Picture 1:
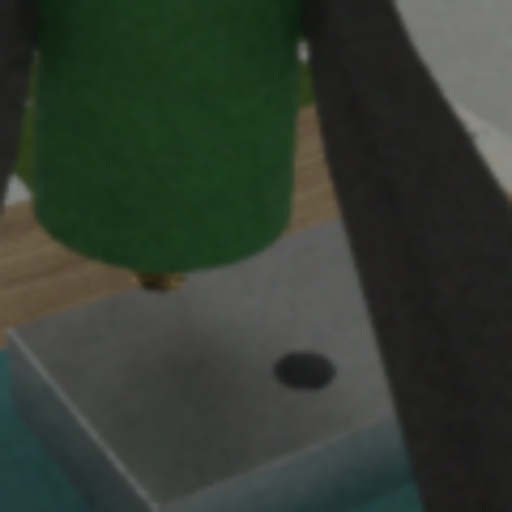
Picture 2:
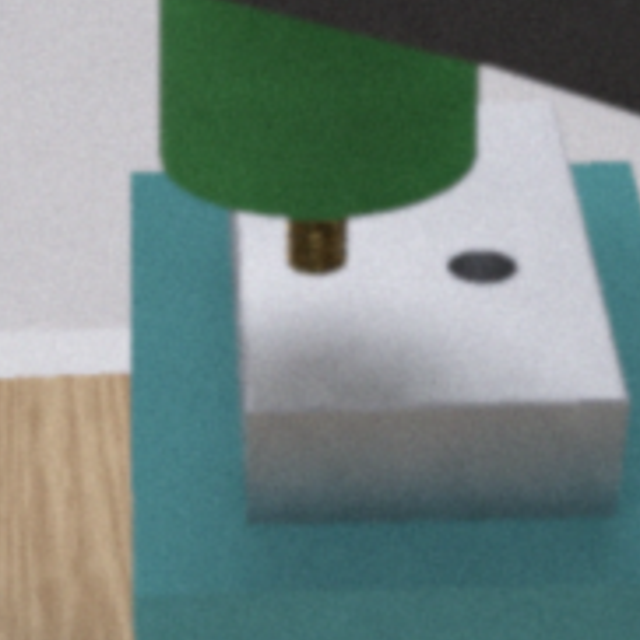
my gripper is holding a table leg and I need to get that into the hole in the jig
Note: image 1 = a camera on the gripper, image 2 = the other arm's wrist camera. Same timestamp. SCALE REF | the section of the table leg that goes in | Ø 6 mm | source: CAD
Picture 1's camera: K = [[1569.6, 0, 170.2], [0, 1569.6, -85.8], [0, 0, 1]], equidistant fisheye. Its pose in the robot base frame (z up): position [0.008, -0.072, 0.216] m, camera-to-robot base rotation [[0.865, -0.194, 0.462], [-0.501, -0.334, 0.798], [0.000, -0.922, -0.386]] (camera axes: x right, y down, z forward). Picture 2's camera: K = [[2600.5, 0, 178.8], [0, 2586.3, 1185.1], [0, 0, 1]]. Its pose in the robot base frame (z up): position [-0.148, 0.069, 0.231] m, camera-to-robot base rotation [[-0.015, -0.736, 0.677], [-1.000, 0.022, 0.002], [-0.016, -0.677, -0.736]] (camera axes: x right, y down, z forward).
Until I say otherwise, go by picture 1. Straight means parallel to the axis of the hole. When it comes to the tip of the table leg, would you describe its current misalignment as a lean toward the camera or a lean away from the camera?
Toward
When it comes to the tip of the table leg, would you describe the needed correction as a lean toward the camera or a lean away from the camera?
Away
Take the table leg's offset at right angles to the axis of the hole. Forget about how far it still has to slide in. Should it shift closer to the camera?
Yes
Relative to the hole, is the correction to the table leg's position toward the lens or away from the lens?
Toward the lens
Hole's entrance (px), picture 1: (304, 370)
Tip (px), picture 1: (158, 279)
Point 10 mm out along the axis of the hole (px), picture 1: (309, 299)
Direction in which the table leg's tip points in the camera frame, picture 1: [-0.04, 0.93, 0.36]
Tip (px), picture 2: (316, 263)
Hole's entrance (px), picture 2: (482, 266)
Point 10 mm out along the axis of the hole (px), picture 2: (489, 167)
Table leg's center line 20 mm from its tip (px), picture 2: (319, 45)
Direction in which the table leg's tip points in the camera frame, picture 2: [0.03, 0.71, 0.70]
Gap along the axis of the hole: 5.5 mm
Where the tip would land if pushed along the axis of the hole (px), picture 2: (315, 317)
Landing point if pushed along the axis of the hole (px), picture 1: (159, 317)
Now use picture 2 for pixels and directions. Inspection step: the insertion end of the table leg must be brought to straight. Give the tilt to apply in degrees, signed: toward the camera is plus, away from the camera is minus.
-3°
